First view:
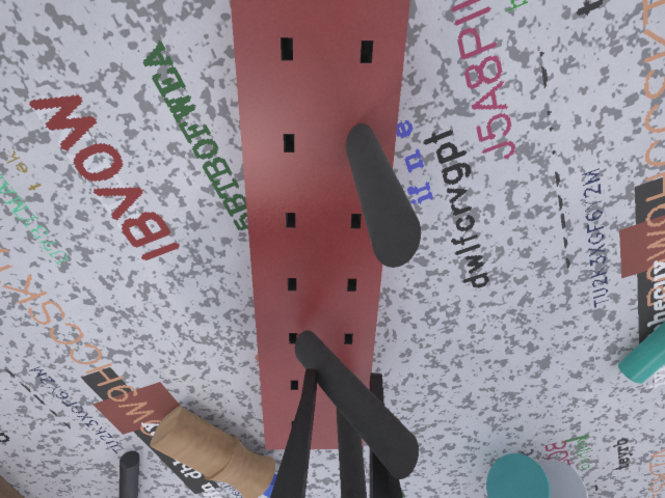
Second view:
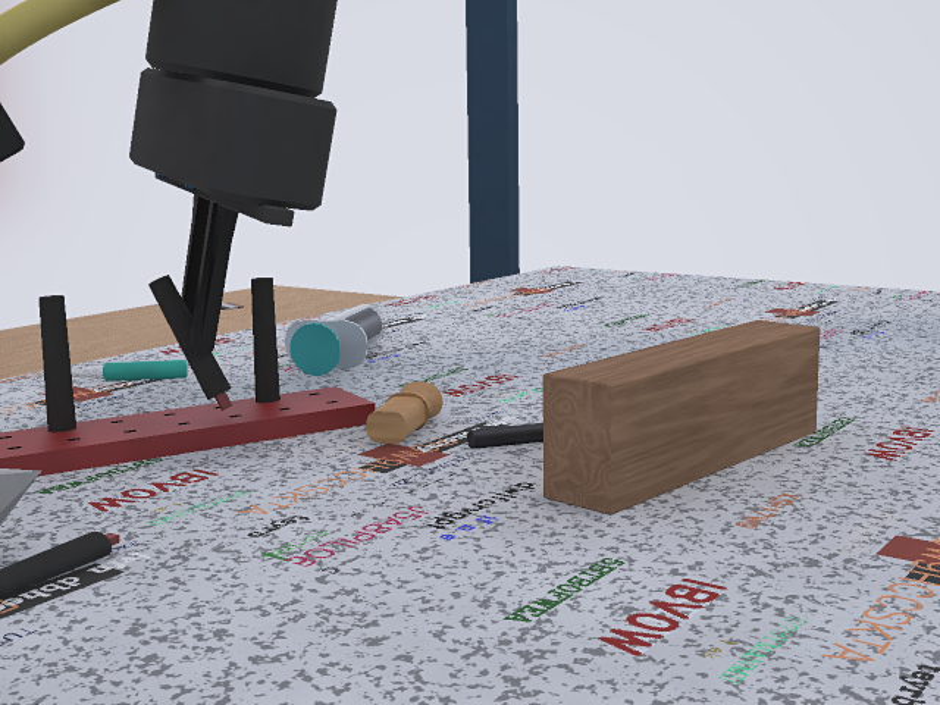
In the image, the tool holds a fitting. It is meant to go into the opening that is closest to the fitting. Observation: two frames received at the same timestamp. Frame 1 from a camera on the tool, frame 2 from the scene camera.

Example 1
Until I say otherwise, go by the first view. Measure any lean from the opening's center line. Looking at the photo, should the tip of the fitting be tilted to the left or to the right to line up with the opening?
To the right.

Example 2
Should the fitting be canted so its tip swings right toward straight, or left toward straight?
Right

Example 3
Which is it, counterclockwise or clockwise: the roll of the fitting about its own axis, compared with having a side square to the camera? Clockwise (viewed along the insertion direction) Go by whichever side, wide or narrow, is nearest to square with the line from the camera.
clockwise

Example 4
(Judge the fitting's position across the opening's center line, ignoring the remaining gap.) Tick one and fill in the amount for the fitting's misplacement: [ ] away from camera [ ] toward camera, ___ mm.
Toward camera, 2 mm

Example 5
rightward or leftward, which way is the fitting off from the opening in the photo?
rightward

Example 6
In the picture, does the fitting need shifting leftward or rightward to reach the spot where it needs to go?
It needs shifting leftward.

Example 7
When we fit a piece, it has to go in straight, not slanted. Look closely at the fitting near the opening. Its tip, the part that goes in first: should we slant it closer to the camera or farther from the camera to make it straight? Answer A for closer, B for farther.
A
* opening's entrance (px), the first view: (293, 338)
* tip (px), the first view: (300, 339)
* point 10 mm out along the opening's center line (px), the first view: (291, 360)
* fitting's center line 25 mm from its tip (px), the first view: (330, 374)
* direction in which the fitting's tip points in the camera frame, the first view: [-0.40, -0.14, 0.91]
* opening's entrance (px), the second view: (235, 416)
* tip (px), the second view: (227, 408)
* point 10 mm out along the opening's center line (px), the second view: (233, 392)
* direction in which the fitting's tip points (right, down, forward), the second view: [0.47, 0.88, 0.02]
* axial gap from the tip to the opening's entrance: 3 mm
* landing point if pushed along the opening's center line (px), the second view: (227, 415)
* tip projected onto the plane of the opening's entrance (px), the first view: (300, 333)
